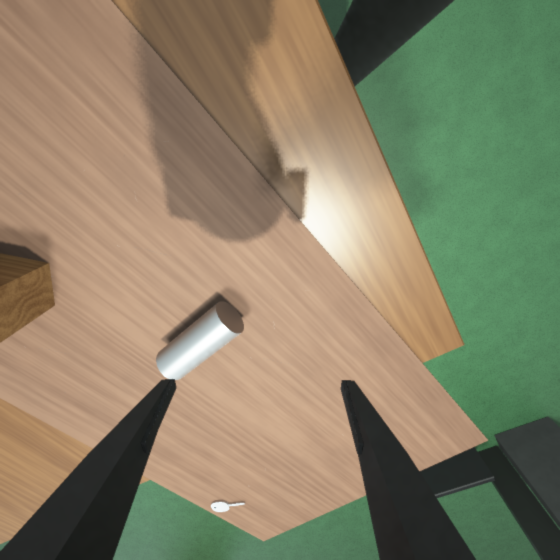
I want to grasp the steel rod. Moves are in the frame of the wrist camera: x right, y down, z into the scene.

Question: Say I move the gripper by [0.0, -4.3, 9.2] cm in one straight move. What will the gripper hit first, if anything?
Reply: Nothing

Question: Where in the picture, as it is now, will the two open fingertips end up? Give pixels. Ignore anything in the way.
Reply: [221, 282] and [314, 282]

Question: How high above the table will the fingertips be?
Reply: 4.7 cm
